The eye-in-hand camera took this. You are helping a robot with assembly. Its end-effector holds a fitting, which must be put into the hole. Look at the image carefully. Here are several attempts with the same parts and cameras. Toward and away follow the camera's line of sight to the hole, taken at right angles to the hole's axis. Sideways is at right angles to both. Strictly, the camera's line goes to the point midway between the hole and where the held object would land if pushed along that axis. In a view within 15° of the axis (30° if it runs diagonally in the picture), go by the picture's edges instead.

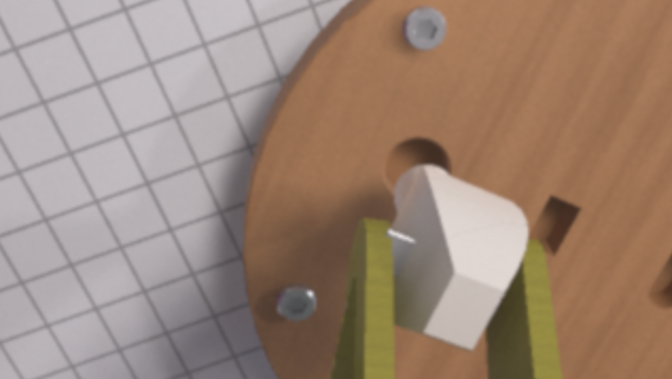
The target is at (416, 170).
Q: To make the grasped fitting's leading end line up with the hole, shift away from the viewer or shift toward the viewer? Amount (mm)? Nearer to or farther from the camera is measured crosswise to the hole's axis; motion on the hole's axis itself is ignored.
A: 0.1 mm away

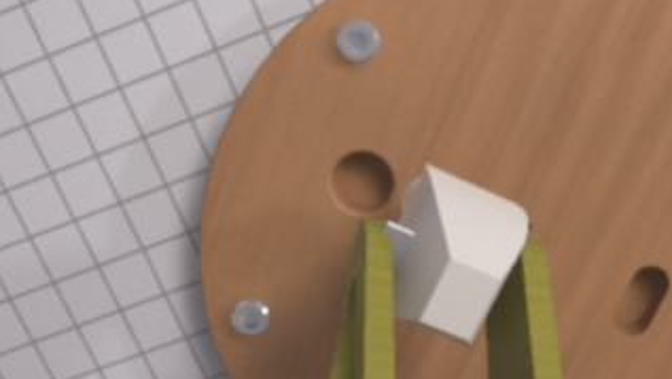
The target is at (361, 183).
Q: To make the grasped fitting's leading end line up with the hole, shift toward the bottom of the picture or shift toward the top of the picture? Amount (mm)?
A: 0.3 mm up

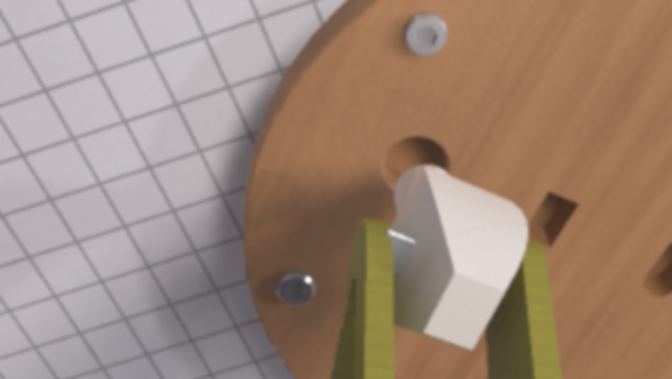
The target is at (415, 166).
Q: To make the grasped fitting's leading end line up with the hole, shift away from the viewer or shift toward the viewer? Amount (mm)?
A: 1.4 mm away

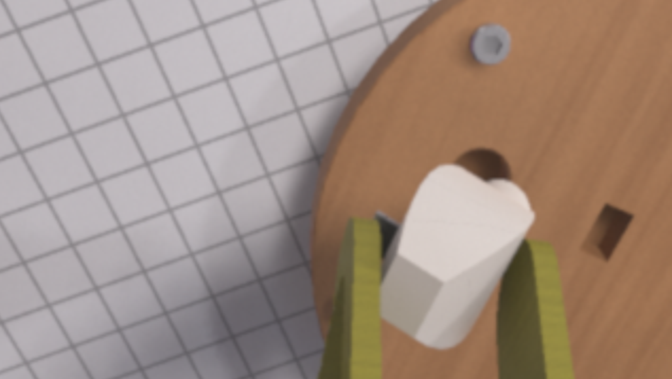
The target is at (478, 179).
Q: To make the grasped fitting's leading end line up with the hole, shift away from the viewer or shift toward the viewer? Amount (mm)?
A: 1.2 mm away

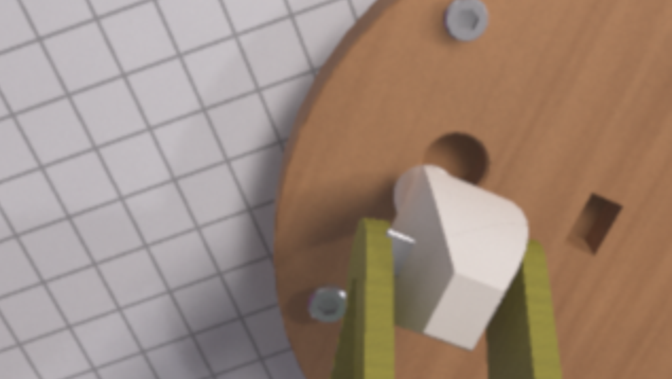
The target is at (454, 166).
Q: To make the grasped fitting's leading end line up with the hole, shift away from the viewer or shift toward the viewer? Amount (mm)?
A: 0.8 mm toward

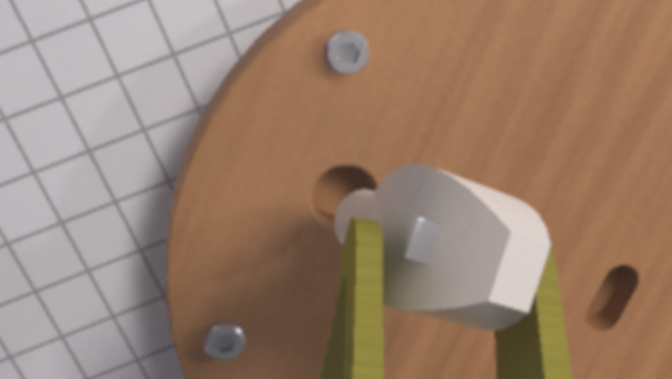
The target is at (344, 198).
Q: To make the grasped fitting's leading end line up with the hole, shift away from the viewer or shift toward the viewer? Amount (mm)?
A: 1.3 mm toward

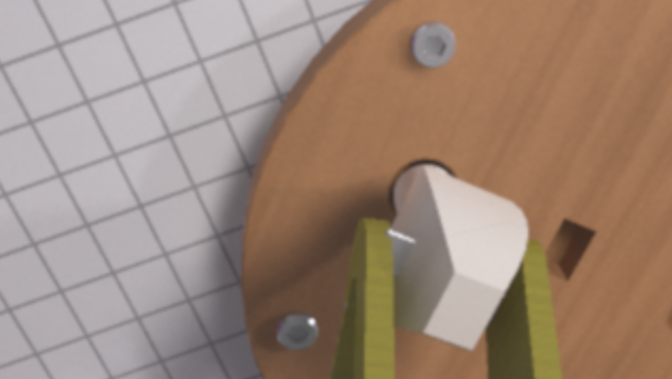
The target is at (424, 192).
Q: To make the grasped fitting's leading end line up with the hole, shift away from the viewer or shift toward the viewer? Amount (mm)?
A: 0.0 mm

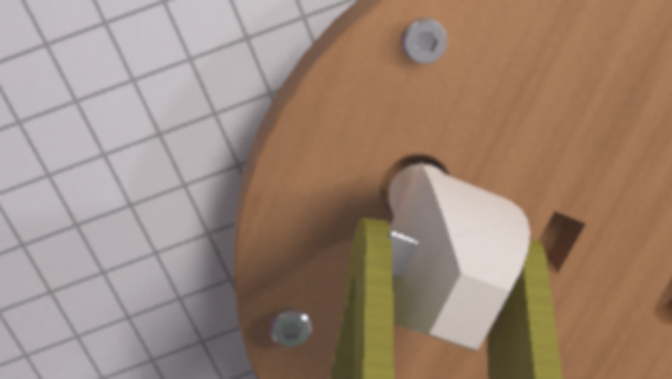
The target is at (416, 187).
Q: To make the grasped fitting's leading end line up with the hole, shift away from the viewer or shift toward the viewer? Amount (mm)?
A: 0.2 mm toward
